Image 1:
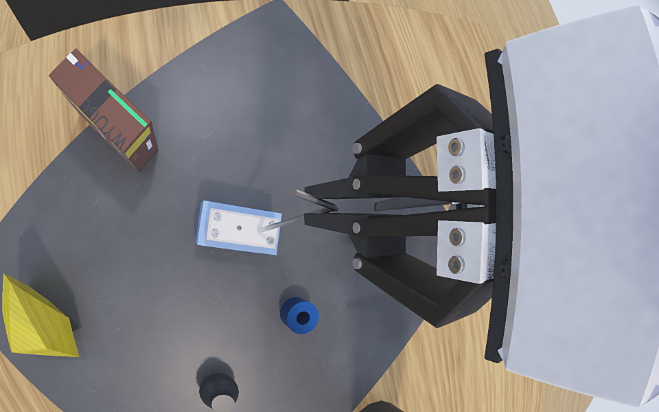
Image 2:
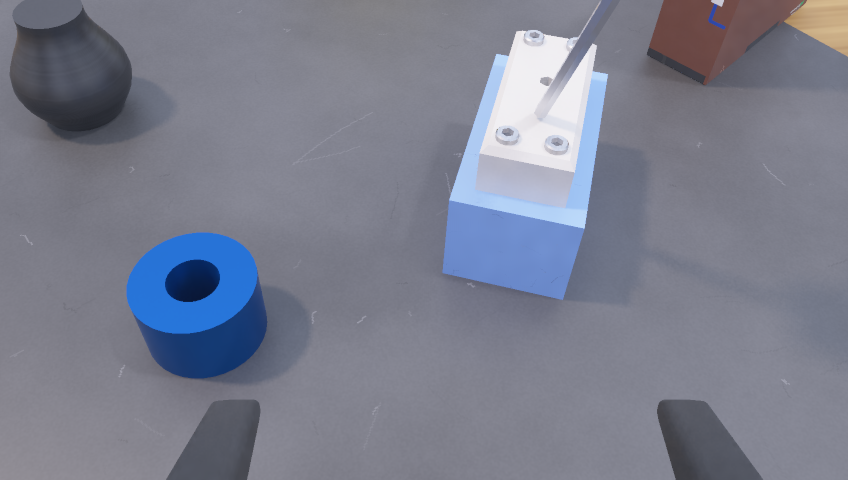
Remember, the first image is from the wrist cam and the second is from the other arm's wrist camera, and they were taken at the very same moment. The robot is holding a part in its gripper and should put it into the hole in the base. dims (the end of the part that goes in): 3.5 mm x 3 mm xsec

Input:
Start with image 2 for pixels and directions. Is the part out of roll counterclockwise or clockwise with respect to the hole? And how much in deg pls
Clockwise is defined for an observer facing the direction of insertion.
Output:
Hard to tell from this view: somewhere between 8° clockwise and 21° counterclockwise. I'd look again from closer, or from another side.

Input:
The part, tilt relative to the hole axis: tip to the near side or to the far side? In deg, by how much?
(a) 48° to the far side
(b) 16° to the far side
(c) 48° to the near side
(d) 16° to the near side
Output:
b

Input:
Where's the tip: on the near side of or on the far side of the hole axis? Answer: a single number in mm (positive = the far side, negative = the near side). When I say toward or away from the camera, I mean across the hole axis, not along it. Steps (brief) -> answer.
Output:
Tip at [540, 113], hole at [547, 81]
Gap along the axis ≈ 1.3 mm
Pushed straight in, it lands at [539, 117]
Its miss has a component of 36.7 px to the near side
Scale that way ≈ 2.44 px/mm
Offset = 36.7 / 2.44 = 15.0 mm
Final answer: -15.0

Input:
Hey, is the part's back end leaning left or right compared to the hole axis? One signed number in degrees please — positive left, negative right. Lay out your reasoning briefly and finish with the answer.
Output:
Tip at [540, 113]
30 mm back along its center line: [586, 38]
If it were straight, that would be at [561, 5]
The difference has a component of 30.2 px right
At about 4.73 px/mm, that's 30.2 / 4.73 = 6.4 mm
Its back end leans asin(6.4 / 30) = 12° that way, so its tip points left
Final answer: -12
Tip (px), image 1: [259, 230]
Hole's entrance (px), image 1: [239, 227]
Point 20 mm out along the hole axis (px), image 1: [244, 228]
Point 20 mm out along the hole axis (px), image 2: [560, 14]
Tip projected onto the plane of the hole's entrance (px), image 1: [258, 230]
